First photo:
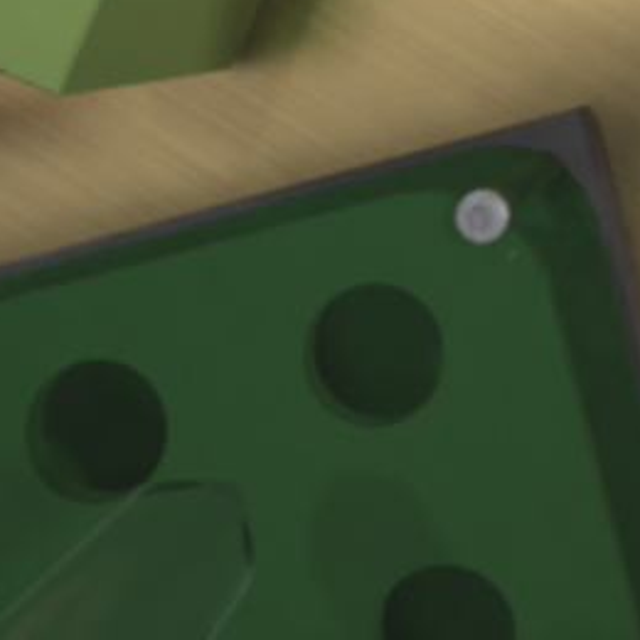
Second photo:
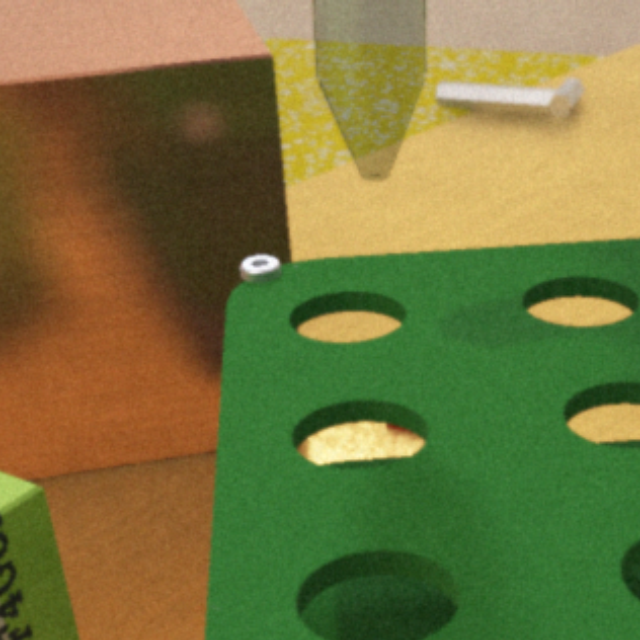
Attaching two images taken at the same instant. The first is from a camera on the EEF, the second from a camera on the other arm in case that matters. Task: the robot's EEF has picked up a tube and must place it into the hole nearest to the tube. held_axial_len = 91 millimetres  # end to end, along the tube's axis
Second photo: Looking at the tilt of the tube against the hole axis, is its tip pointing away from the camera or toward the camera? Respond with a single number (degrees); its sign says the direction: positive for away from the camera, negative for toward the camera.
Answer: -5
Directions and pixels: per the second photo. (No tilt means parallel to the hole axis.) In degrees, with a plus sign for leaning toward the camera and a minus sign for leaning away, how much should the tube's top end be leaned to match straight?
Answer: +5°
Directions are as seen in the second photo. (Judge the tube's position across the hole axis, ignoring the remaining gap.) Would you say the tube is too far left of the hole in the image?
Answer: No
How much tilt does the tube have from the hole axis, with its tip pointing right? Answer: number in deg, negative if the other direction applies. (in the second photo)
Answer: -1
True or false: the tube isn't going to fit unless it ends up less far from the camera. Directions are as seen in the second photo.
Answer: False
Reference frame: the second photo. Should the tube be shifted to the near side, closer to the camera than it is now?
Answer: No
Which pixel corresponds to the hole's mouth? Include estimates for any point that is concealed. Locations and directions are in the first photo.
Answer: (373, 355)
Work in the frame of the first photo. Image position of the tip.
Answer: (228, 497)
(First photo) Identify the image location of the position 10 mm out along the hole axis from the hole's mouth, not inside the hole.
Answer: (345, 382)
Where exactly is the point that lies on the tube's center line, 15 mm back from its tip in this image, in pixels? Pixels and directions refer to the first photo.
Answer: (166, 568)
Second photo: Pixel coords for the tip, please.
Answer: (375, 177)
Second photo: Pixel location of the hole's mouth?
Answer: (347, 315)
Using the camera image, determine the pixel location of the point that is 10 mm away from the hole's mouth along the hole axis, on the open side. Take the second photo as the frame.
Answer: (343, 255)
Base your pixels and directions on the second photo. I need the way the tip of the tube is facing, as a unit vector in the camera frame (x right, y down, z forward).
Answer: [0.02, 0.85, 0.53]
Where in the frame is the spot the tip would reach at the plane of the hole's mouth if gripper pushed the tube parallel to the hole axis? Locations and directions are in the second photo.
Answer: (383, 337)
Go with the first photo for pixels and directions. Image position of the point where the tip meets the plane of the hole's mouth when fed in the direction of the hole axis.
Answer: (318, 411)
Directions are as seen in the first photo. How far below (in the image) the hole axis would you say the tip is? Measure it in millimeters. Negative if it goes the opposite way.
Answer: 7
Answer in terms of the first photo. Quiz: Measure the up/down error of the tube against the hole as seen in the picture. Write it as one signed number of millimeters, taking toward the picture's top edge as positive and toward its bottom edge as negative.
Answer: -7 mm
